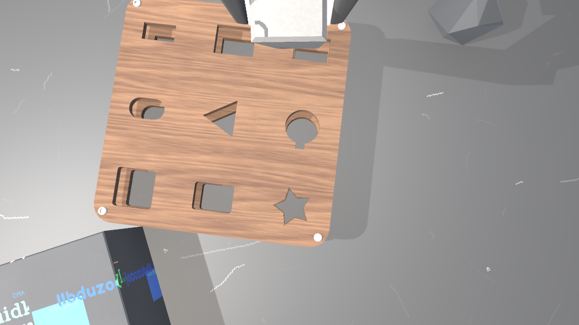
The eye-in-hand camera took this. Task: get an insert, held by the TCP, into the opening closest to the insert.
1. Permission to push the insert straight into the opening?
No. Swing the insert's upper end 20° away from the camera, pivoting on its tip. Twist it 7° clockwise, as seen from its upper end. Move the insert 7.3 mm right and 5.4 mm away from the camera. Then push it straight in.
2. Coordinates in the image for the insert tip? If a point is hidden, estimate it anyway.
x=297, y=34
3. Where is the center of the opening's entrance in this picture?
x=311, y=49
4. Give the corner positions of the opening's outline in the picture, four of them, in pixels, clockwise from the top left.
x=295, y=35, x=330, y=39, x=328, y=63, x=292, y=59
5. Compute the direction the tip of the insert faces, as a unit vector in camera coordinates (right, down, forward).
[0.04, -0.24, 0.97]
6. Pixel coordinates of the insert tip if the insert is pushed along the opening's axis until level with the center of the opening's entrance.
x=297, y=58
